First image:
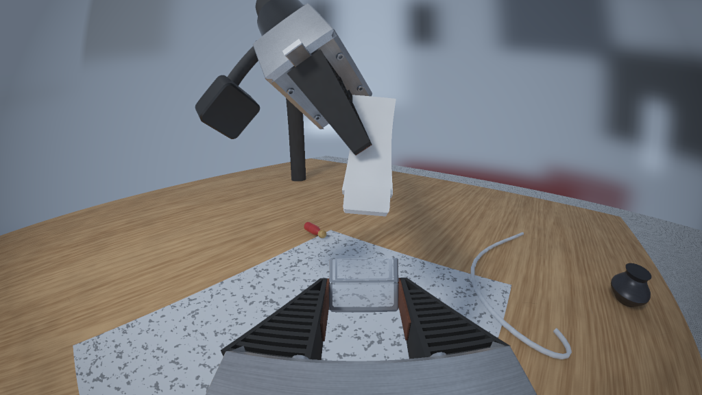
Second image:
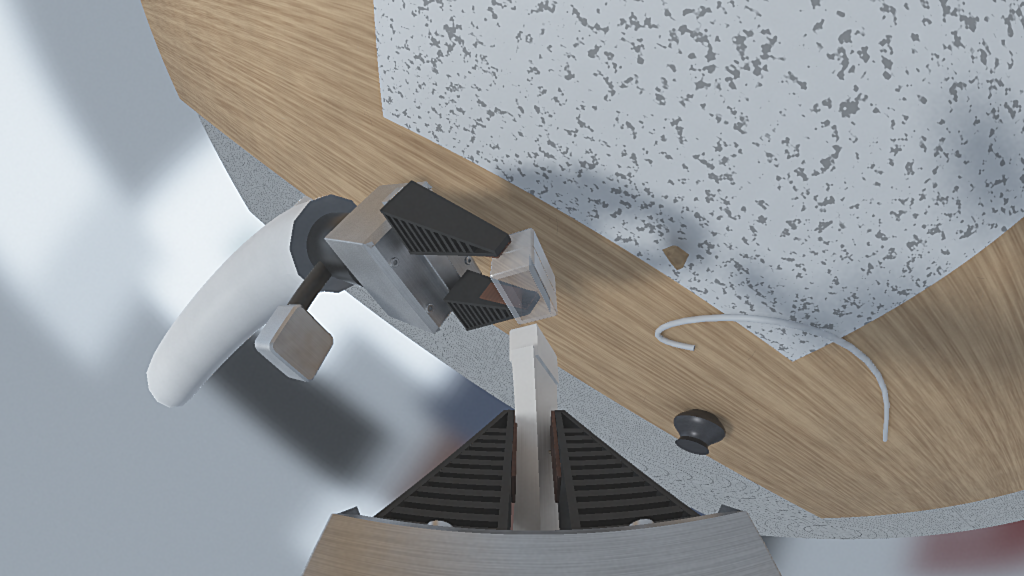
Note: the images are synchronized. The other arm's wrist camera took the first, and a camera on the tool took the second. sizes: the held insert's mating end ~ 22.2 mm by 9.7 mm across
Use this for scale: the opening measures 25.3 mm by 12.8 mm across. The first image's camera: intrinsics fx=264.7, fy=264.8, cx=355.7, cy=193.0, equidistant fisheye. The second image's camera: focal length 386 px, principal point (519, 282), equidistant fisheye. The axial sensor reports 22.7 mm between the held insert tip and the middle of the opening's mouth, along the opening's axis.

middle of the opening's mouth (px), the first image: (363, 258)
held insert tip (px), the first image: (365, 212)
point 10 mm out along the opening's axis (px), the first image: (363, 237)
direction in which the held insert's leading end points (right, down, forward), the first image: [-0.09, 0.96, -0.27]
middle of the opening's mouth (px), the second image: (525, 297)
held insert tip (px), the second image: (534, 342)
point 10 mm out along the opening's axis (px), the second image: (525, 315)
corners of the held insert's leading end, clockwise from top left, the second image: (510, 329), (536, 323), (555, 353), (532, 359)
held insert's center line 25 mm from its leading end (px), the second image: (537, 406)
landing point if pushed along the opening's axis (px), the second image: (533, 297)
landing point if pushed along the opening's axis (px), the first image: (366, 259)
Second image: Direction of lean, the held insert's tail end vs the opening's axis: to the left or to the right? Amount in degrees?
2° right
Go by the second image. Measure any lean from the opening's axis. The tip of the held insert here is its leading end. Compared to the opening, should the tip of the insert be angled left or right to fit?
Right.
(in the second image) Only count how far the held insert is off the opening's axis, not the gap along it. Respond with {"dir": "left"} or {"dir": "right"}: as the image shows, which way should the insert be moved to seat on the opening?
{"dir": "left"}
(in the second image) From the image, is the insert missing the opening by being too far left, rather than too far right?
No
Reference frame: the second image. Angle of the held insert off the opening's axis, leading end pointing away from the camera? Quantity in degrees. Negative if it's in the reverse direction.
-5
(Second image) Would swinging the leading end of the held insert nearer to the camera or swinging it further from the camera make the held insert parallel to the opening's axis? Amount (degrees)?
5° further
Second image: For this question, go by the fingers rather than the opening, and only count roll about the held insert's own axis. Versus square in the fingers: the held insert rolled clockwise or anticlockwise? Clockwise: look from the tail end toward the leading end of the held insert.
anticlockwise
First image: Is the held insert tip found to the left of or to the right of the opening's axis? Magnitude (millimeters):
1.2 mm right
